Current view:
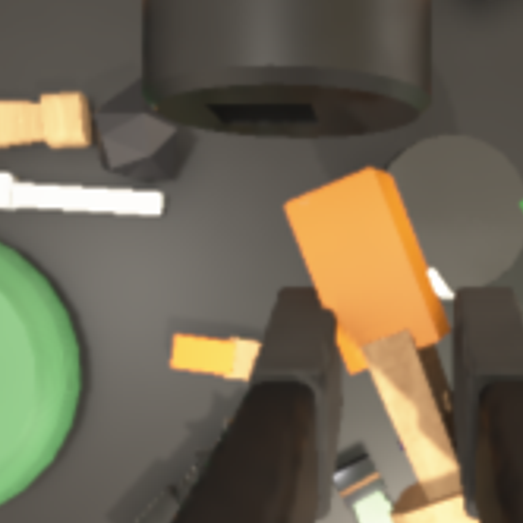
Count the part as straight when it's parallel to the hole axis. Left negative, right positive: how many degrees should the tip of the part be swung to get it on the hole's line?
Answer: 21°
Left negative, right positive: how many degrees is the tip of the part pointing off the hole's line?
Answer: -21°
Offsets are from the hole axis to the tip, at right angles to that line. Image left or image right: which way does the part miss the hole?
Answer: Image right
